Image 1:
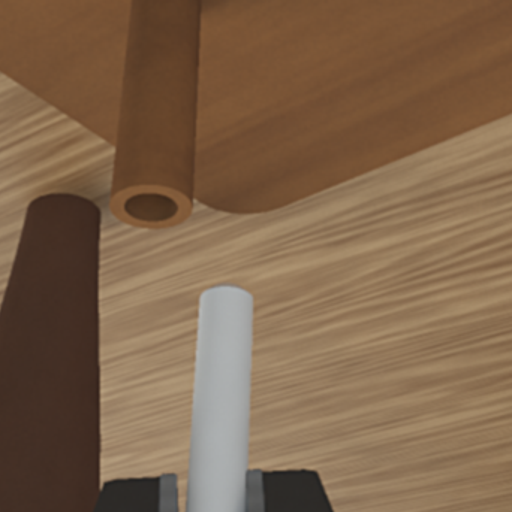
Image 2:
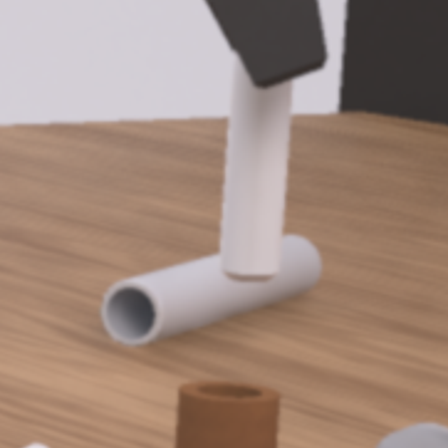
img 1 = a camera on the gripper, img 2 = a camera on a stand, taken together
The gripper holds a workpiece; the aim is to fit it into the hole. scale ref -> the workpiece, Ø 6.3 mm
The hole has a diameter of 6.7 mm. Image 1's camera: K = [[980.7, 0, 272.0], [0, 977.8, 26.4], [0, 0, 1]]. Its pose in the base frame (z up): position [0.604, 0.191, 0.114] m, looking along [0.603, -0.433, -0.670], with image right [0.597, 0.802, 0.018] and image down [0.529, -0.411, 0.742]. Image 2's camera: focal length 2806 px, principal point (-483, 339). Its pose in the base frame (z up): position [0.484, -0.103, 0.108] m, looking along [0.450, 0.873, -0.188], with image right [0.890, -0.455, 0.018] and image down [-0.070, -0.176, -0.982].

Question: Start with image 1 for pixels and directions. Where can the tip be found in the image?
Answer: (227, 291)

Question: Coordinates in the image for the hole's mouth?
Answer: (151, 207)

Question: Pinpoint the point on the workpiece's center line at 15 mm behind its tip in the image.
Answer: (220, 418)

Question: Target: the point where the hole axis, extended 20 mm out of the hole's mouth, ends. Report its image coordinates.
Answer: (139, 364)

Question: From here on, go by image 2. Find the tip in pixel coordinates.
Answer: (248, 278)

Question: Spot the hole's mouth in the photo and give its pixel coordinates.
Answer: (229, 391)

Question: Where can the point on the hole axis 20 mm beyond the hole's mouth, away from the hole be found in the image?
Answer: (242, 200)

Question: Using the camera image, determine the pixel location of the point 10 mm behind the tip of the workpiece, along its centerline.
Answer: (255, 186)

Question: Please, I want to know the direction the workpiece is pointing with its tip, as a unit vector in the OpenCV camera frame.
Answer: [-0.01, 0.98, 0.22]

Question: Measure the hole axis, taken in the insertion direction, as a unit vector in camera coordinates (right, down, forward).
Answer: [-0.02, 0.98, 0.19]

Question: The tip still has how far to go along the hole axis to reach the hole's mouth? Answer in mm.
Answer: 10.4 mm

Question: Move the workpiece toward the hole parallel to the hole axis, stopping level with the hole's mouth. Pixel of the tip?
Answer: (241, 374)

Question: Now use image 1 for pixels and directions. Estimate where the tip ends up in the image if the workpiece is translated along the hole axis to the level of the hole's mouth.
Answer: (228, 215)

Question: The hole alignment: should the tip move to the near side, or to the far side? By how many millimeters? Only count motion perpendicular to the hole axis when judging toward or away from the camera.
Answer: 1.2 mm to the near side

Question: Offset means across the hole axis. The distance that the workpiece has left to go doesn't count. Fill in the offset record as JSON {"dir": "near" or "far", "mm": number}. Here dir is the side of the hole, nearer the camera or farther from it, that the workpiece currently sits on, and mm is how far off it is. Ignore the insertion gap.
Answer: {"dir": "far", "mm": 1.2}

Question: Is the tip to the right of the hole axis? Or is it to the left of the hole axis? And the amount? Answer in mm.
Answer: 9.6 mm right

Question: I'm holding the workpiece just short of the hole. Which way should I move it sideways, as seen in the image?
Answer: Left.

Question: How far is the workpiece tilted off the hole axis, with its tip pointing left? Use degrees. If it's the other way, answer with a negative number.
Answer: -1.9

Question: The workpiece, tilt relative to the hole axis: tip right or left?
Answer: right
